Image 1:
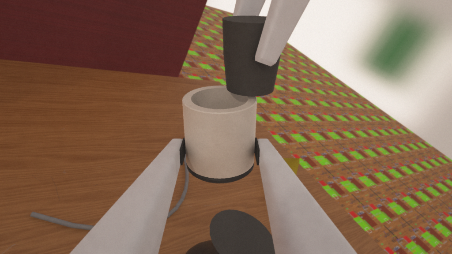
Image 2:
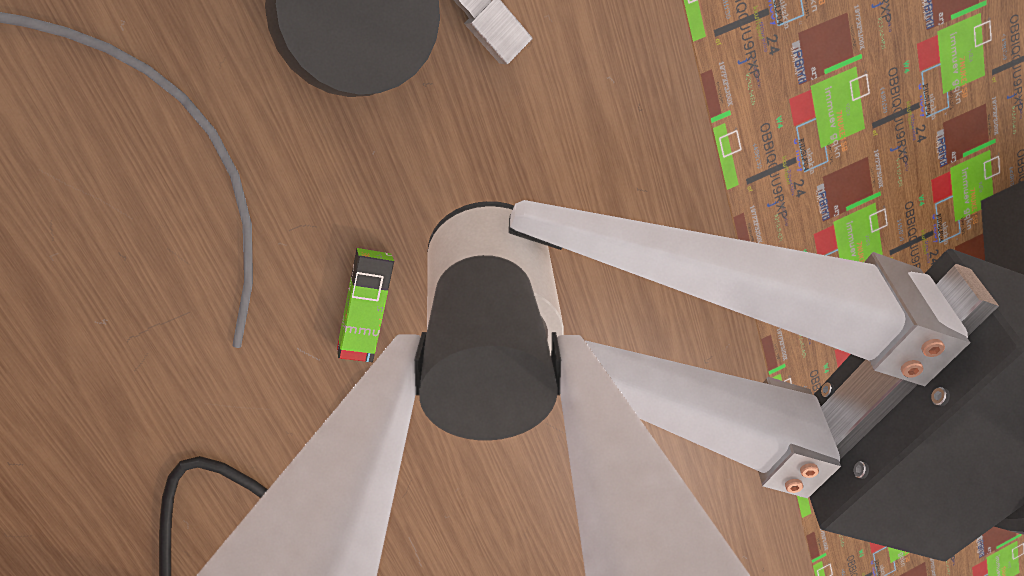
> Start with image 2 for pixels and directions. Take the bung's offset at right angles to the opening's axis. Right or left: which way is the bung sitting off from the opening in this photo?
left
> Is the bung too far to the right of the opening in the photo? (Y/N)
N
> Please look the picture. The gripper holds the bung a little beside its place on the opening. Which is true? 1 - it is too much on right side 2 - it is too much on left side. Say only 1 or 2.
2
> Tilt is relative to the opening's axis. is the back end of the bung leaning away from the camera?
no
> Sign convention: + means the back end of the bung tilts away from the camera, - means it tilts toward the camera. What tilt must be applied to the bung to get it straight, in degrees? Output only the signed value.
+2
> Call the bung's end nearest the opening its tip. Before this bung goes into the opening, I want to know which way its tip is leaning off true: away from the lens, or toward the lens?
Away from the lens
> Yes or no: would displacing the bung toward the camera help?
No
